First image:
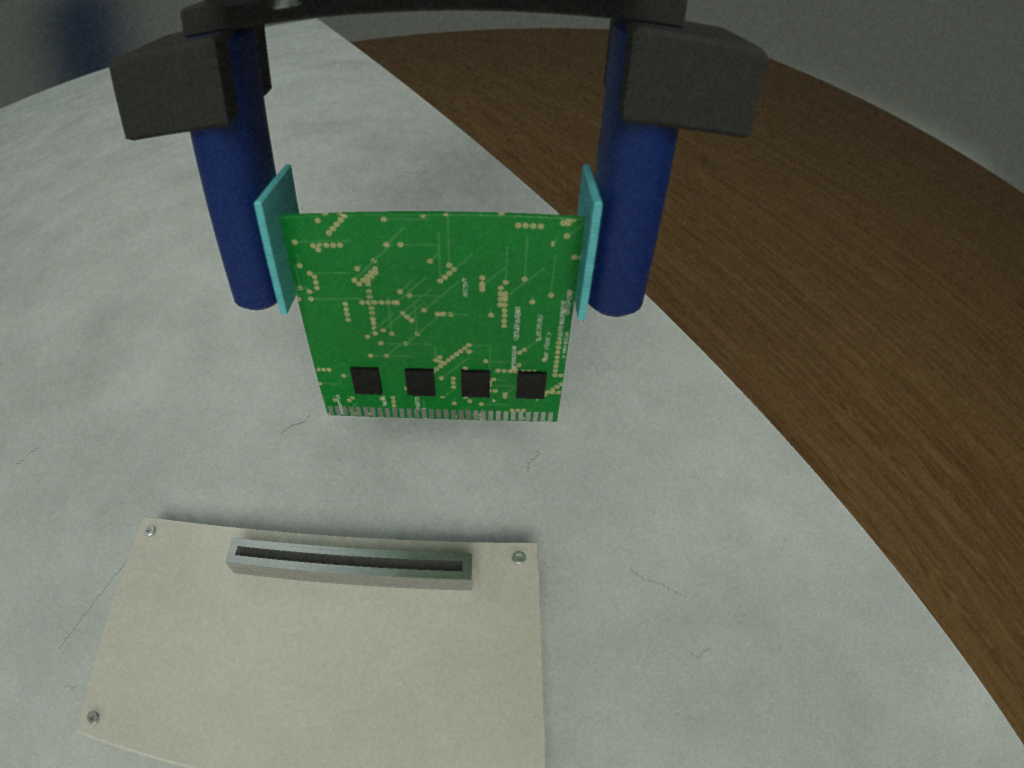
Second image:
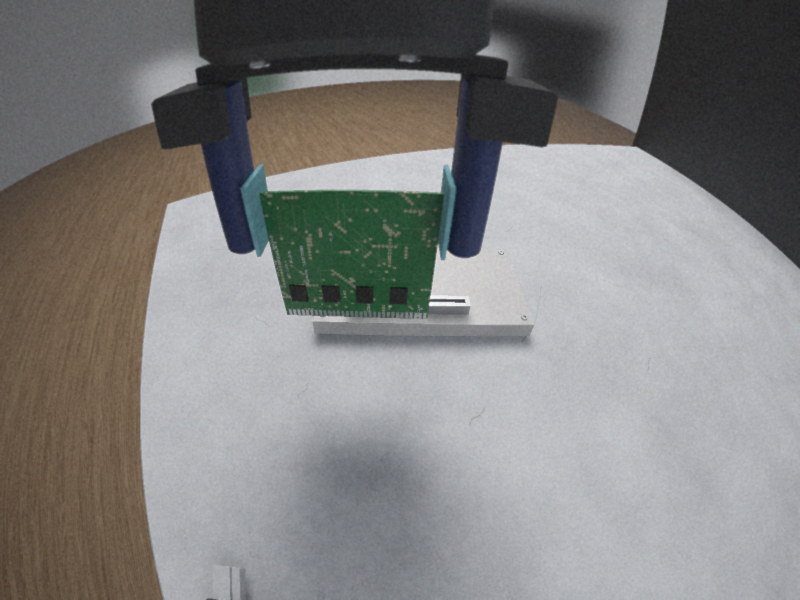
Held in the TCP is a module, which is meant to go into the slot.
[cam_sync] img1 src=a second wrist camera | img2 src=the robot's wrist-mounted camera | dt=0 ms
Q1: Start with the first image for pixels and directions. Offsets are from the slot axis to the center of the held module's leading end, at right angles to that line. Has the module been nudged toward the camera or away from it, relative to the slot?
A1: Away from it
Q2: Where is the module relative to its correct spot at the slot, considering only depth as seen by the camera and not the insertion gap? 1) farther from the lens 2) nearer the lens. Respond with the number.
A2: 1
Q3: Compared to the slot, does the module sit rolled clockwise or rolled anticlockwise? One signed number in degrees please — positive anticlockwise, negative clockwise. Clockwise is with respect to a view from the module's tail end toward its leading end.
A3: 0
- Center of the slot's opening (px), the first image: (343, 560)
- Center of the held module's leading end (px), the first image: (440, 417)
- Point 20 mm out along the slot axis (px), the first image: (327, 522)
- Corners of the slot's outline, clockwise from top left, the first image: (237, 545), (462, 561), (462, 571), (234, 555)
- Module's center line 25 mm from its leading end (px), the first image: (435, 347)
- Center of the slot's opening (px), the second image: (408, 299)
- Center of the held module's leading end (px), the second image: (356, 316)
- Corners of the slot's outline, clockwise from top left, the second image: (350, 296), (465, 299), (465, 302), (350, 300)
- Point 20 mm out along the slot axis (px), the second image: (410, 272)
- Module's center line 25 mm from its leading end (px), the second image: (353, 273)
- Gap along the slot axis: 22.1 mm
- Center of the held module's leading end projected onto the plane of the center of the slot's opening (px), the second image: (358, 346)
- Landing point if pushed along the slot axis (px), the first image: (444, 466)
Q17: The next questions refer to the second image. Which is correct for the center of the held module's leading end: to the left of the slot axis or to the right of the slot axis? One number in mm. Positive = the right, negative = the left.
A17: -25.8
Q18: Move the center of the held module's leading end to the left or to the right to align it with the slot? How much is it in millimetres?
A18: 25.8 mm right
